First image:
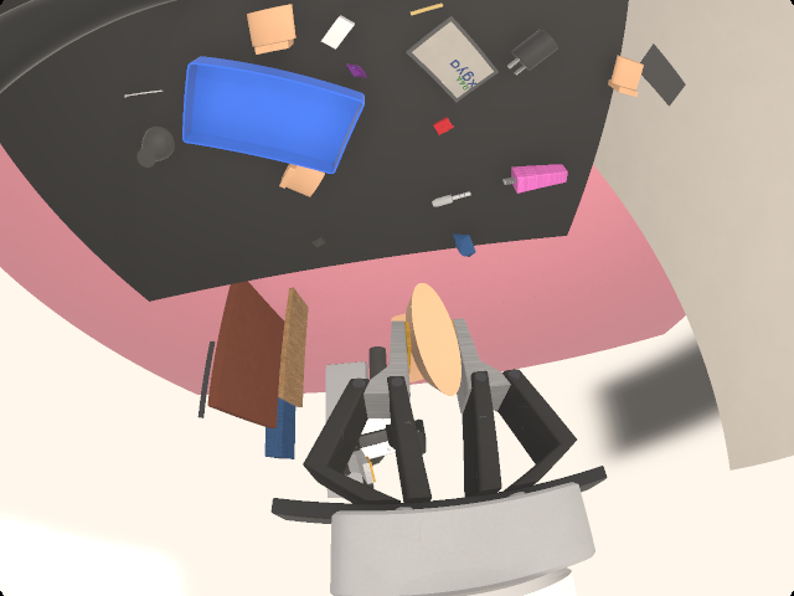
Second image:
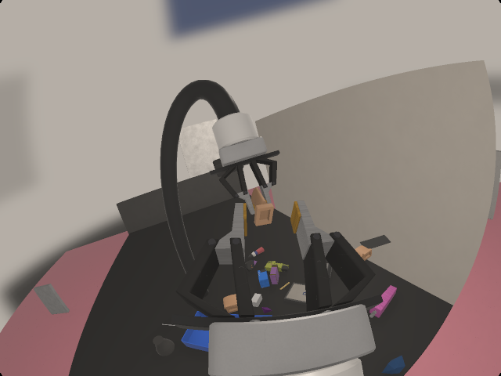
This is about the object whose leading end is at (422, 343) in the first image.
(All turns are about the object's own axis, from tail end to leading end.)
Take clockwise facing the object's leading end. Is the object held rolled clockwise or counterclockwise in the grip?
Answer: Clockwise
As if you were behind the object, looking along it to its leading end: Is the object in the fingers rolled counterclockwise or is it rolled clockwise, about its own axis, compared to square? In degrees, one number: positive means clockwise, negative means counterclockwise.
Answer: -13
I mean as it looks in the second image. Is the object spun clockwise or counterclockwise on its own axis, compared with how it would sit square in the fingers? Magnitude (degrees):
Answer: Clockwise, 13°
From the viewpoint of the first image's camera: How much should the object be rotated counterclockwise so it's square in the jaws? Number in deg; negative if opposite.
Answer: -13
